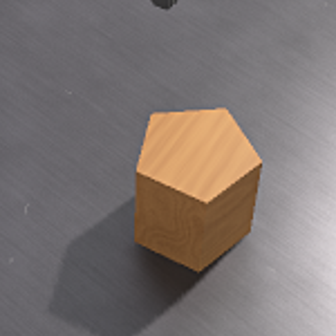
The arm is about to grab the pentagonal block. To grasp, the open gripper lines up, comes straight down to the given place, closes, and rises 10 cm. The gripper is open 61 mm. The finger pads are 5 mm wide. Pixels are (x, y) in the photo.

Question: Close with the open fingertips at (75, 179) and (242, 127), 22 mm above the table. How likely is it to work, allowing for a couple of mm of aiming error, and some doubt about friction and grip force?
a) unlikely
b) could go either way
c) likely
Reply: b
